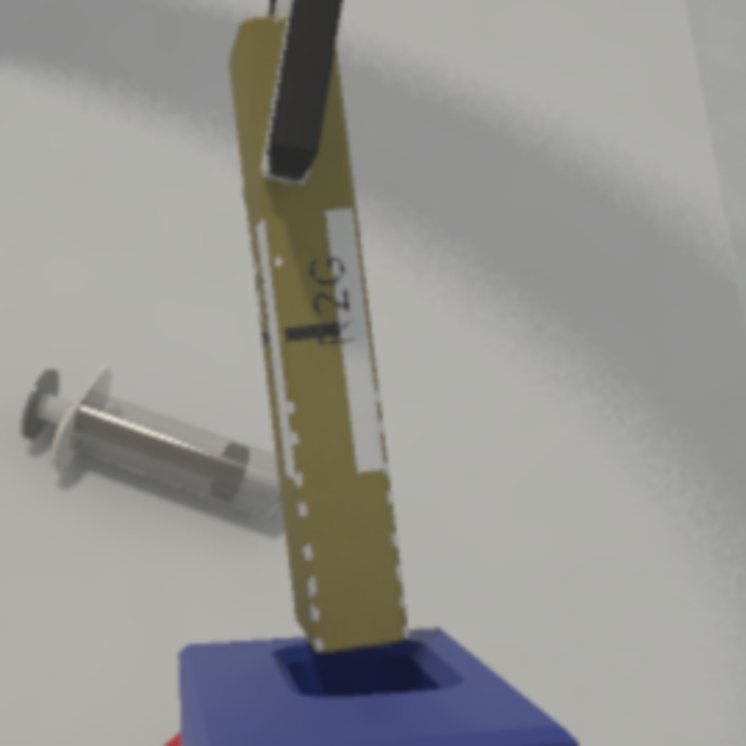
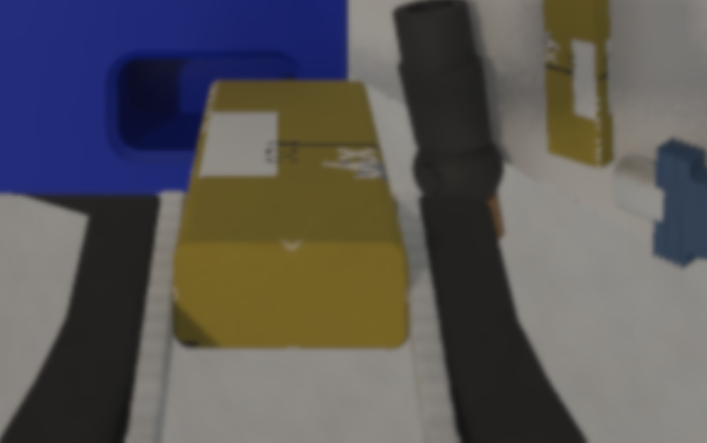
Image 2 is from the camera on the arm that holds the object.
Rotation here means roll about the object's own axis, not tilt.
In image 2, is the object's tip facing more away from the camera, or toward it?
away
